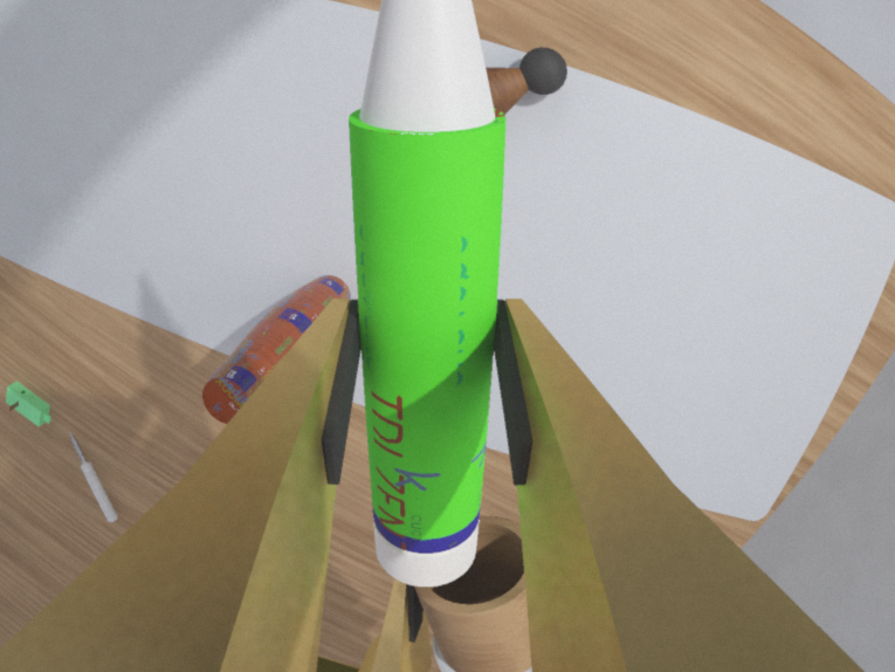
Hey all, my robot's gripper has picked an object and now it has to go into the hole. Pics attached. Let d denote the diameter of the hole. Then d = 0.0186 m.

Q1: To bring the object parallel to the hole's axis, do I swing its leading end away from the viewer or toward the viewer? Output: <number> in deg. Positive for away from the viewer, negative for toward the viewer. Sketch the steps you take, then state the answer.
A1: If it were straight, the object would be seen about 41° from end-on
It's seen about 37° from end-on
Its rear end leans 41 - 37 = 4° toward the viewer, so its leading end points away from the viewer
So: -4

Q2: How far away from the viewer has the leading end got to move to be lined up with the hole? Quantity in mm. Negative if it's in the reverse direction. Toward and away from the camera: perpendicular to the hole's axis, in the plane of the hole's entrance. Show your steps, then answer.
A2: Leading end at [425, 549], hole at [475, 561]
Gap along the axis ≈ 1.9 mm
Pushed straight in, it lands at [428, 555]
Its miss has a component of 19.0 px away from the viewer
Scale that way ≈ 4.18 px/mm
Offset = 19.0 / 4.18 = 4.5 mm
So: -4.5

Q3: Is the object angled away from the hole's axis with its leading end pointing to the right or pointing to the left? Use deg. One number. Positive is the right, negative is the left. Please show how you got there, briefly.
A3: Leading end at [425, 549]
50 mm back along its center line: [427, 312]
If it were straight, that would be at [348, 312]
The difference has a component of 75.6 px to the right
At about 7.57 px/mm, that's 75.6 / 7.57 = 10.0 mm
Its rear end leans asin(10.0 / 50) = 12° that way, so its leading end points to the left
So: -12
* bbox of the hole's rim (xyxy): [423, 523, 527, 604]
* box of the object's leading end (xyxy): [381, 517, 469, 584]
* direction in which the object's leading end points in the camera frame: [0.02, 0.89, 0.45]
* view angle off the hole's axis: 39°
